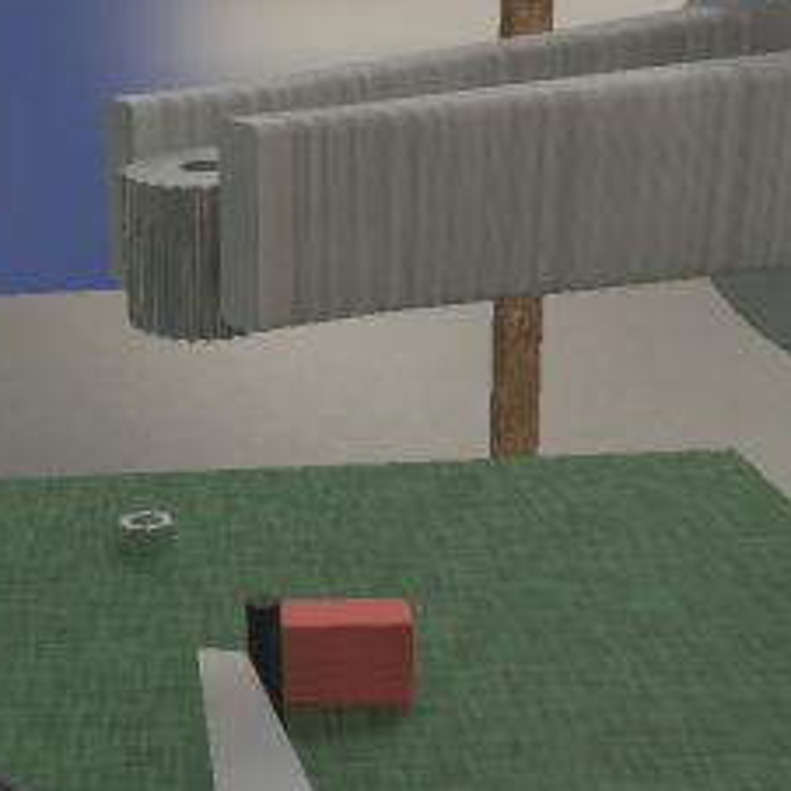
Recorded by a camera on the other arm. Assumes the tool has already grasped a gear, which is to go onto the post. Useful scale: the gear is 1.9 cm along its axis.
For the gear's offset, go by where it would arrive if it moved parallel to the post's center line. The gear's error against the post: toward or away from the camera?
Toward

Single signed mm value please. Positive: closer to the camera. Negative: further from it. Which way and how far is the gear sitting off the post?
6.7

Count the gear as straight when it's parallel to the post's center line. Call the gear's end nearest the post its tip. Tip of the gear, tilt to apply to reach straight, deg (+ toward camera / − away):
7°

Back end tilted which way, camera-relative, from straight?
Toward the camera.

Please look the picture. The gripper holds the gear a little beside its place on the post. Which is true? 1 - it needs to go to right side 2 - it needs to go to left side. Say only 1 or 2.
1

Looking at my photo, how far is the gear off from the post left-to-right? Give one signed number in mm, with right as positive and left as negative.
-6.2 mm
